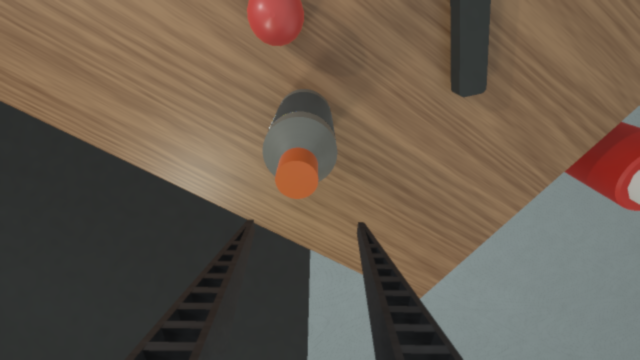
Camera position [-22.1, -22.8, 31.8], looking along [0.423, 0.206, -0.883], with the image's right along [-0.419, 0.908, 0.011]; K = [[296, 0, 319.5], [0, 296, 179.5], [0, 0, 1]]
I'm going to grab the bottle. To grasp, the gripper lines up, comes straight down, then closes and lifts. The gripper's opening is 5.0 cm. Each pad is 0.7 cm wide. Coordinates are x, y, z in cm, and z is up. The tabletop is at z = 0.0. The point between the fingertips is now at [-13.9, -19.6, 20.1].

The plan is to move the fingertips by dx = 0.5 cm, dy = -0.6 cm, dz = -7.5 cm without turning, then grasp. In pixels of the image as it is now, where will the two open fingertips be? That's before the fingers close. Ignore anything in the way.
[263, 164] and [333, 166]

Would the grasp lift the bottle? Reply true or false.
true
